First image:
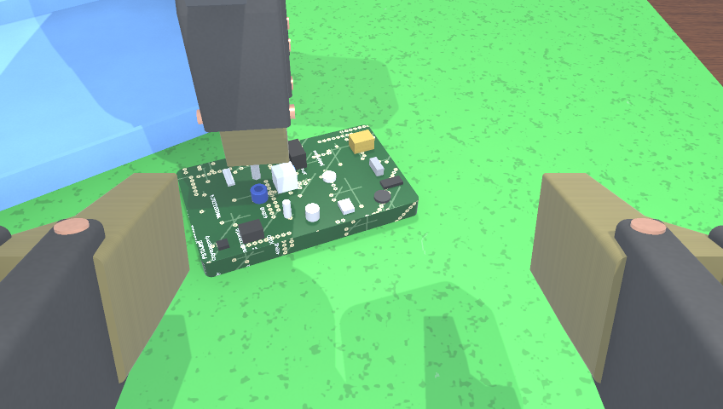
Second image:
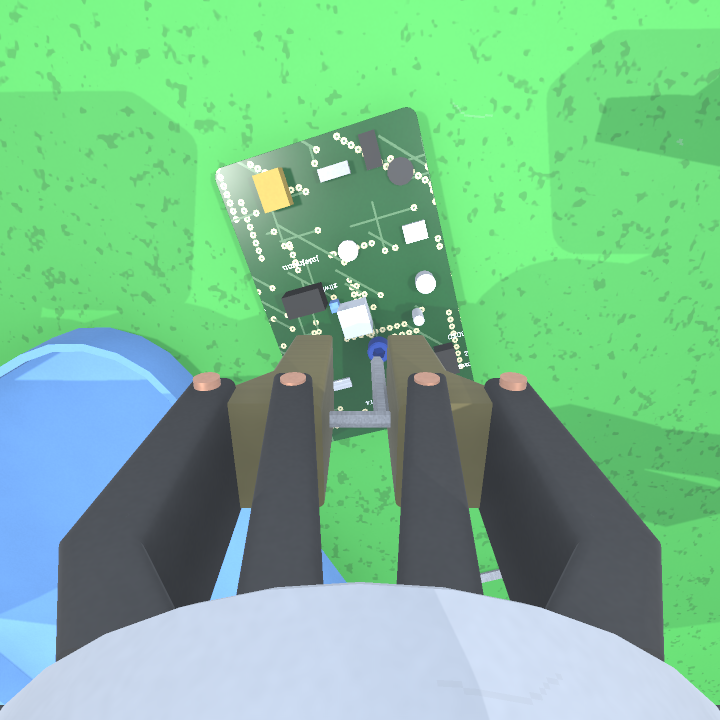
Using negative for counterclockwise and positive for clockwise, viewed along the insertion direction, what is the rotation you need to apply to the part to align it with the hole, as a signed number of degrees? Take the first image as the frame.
-16°
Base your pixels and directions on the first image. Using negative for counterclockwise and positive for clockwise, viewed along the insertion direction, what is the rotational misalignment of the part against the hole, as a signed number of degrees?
+16°
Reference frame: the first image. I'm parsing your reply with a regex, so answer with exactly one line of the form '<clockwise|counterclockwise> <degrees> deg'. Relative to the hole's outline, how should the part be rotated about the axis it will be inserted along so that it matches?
counterclockwise 16 deg
